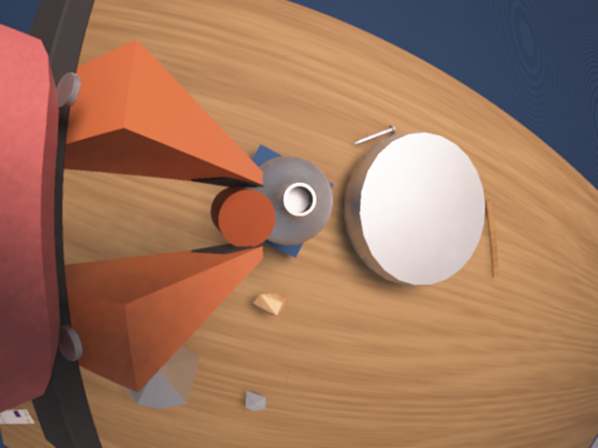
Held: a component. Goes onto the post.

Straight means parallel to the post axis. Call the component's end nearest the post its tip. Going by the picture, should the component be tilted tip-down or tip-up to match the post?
tip-down
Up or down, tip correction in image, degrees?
Down 6.6°
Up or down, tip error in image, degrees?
Up 6.6°
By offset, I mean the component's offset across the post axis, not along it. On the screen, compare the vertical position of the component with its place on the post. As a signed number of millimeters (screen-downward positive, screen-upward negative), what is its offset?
+4.7 mm
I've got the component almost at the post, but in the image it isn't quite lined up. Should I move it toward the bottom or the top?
top
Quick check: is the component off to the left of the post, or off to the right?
It's off to the left.
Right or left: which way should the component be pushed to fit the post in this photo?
It should be pushed to the right.
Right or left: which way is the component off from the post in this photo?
It's off to the left.
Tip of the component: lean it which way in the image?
Right
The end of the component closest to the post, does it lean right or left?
It leans left.
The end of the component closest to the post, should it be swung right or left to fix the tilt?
It should be swung right.
